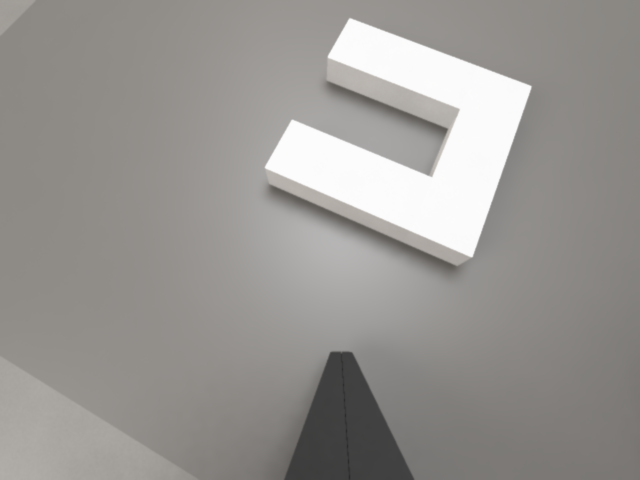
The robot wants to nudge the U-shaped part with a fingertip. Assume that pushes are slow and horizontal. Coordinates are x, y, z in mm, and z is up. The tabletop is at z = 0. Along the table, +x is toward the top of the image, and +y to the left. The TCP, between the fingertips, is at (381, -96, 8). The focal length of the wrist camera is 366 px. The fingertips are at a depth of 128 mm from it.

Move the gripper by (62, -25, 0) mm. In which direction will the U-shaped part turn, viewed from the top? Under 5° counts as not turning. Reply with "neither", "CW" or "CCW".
neither

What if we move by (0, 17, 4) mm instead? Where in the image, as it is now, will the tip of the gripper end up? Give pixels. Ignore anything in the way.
(290, 356)
